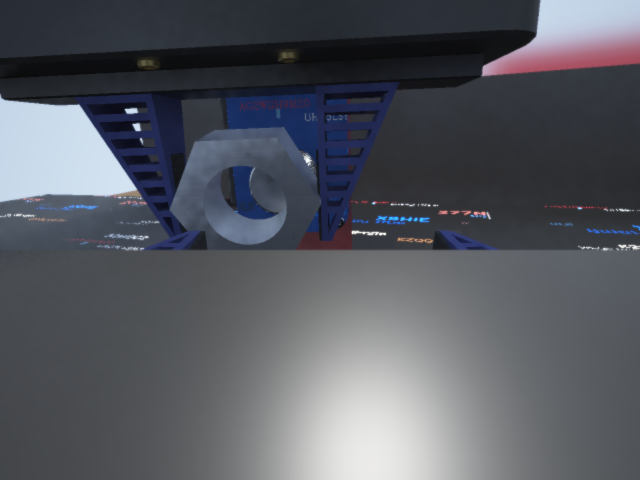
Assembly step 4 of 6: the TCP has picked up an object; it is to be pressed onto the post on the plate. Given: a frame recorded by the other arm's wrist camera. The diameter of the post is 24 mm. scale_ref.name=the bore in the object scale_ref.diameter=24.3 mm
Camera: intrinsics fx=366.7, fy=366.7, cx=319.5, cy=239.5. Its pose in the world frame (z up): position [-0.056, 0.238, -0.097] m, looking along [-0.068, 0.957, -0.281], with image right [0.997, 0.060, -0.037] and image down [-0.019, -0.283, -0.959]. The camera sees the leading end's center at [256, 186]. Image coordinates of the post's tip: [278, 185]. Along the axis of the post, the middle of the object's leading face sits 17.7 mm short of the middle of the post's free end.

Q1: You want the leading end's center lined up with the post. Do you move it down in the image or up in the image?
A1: Down

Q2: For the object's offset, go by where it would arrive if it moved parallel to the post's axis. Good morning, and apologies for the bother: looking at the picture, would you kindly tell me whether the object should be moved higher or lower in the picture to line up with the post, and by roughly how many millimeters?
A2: Lower, by 2.0 mm

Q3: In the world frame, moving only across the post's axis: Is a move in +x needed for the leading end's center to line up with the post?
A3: Yes

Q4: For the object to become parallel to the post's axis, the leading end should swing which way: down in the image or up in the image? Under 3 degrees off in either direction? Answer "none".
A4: Down

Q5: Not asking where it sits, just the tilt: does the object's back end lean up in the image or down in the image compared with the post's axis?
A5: Down

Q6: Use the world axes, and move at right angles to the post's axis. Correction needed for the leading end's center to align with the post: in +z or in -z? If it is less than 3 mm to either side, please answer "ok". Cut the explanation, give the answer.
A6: ok

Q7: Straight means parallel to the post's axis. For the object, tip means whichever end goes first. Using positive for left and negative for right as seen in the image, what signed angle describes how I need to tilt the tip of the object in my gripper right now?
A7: -3°

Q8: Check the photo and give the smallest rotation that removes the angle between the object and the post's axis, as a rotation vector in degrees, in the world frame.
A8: [-9, 0, -3]

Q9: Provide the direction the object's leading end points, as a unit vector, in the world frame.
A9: [-0.05, 0.99, 0.15]

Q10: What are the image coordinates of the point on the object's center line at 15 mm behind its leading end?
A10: [248, 201]

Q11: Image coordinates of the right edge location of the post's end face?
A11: [305, 185]

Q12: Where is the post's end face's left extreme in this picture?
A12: [250, 185]

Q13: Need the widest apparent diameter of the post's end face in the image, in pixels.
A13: 57 px

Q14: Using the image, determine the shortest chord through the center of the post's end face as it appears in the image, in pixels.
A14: 54 px

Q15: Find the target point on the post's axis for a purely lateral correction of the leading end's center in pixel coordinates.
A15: [269, 192]

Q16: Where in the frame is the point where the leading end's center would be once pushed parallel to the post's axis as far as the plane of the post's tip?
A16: [266, 180]

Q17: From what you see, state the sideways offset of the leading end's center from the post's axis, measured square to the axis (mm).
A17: 4.9 mm
